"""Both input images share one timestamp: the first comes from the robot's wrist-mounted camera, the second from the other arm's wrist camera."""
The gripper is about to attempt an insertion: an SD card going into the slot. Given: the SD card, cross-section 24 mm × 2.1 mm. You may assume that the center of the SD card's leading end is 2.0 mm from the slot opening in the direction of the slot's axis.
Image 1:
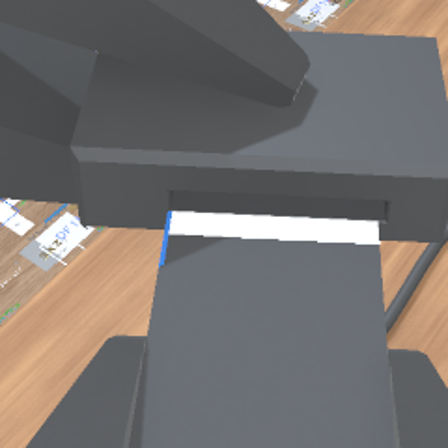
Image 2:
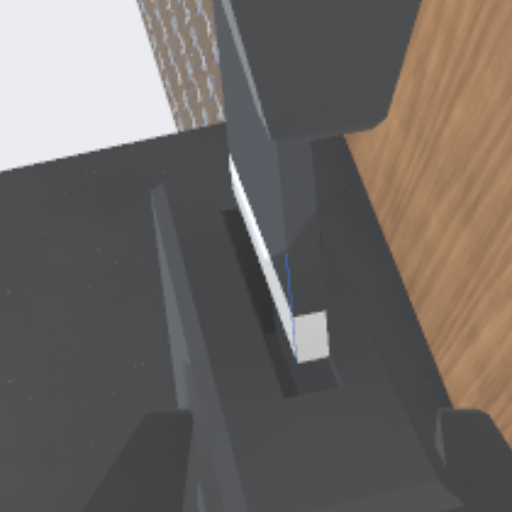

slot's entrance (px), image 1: (278,206)
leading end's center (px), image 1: (272,221)
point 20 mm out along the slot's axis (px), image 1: (272,359)
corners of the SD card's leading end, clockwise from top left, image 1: (168,209), (377,219), (376,232), (168,222)
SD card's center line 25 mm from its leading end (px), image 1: (263,427)
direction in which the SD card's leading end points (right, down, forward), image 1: [0.04, -0.57, 0.82]
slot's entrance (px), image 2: (273,284)
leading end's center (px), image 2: (275,264)
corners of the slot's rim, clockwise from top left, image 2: (222,208), (263,200), (339,384), (287,395)
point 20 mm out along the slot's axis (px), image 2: (248,32)
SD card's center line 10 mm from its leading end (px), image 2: (263,140)
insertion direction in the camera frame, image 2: [0.08, 0.95, 0.29]
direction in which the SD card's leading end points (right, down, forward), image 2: [0.08, 0.95, 0.29]
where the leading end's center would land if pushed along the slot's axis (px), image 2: (277,288)
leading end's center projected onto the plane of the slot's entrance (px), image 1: (273,207)
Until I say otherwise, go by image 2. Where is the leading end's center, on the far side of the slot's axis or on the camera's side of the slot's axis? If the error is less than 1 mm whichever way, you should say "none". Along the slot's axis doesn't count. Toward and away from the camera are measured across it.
none
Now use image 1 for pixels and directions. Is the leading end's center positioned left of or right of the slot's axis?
left
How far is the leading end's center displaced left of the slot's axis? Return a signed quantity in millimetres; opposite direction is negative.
0.6
